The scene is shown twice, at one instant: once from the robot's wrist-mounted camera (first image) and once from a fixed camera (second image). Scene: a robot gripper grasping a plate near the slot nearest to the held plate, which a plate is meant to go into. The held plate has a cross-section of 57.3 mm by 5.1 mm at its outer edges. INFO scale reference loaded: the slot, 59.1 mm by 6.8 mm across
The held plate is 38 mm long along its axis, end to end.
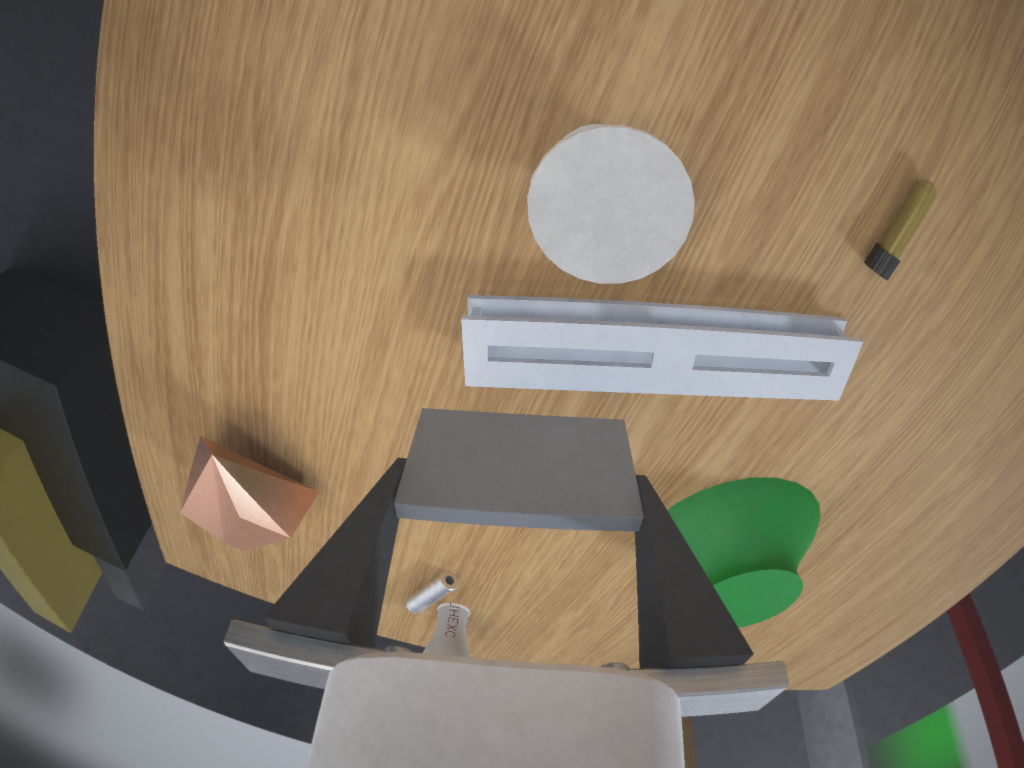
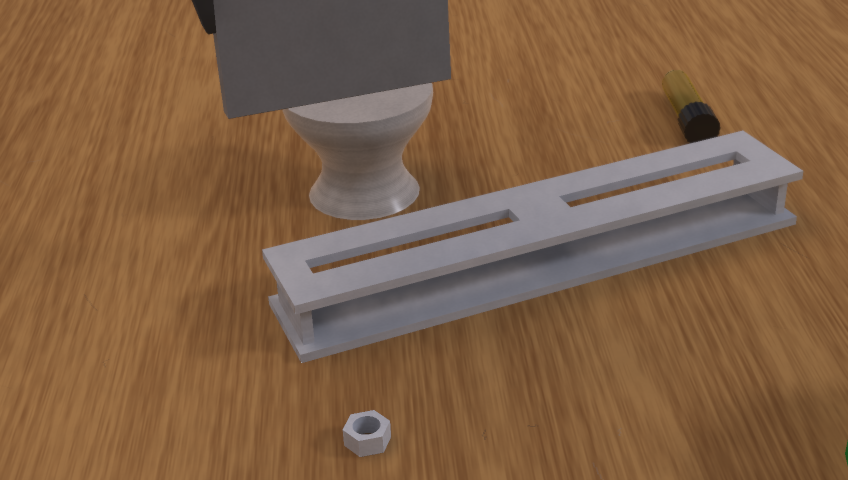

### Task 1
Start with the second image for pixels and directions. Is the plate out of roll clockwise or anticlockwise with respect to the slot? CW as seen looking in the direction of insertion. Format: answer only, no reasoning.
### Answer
Clockwise
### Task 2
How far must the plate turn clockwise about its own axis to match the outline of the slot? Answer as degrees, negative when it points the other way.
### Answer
-1.9
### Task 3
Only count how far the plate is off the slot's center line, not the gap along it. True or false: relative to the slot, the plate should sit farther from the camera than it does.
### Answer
False
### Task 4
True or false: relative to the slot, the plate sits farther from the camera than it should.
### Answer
True
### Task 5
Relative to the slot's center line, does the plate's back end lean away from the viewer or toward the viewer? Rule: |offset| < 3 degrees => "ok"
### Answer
Away
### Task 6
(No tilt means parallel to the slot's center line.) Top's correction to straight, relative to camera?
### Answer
4.6° toward the camera.
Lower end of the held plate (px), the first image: (522, 420)
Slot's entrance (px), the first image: (570, 356)
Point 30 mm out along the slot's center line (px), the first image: (573, 412)
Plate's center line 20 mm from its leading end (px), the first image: (520, 468)
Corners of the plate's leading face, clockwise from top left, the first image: (422, 407), (624, 419), (621, 433), (423, 421)
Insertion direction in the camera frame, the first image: [0.07, -0.60, 0.79]
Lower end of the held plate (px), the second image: (340, 95)
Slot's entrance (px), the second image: (414, 240)
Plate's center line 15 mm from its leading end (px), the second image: (334, 37)
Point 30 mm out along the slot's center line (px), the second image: (409, 139)
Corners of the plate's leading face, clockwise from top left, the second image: (223, 112), (444, 73), (451, 79), (228, 119)
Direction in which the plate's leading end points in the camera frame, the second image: [0.05, 0.89, 0.46]
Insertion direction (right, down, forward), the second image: [0.04, 0.85, 0.53]
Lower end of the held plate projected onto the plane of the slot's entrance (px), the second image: (352, 241)
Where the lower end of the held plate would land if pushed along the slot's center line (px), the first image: (528, 339)
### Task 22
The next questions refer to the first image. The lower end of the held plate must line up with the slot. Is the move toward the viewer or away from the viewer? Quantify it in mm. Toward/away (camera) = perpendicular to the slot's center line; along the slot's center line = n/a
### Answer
7.3 mm away
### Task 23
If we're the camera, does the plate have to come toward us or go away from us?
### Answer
away from us
